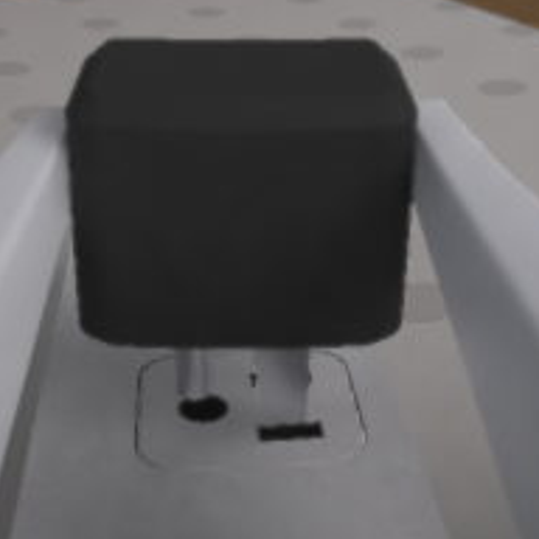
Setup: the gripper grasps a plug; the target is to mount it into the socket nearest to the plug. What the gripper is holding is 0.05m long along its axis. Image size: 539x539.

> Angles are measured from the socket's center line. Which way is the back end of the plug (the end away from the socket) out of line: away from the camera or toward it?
Toward it
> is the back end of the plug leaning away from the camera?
no
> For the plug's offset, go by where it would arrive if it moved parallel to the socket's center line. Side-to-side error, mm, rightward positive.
-1 mm
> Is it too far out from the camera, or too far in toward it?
Too far in toward the camera, 2 mm.
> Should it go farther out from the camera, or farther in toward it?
Farther out from the camera, 2 mm.
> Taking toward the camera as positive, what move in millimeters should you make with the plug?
-2 mm
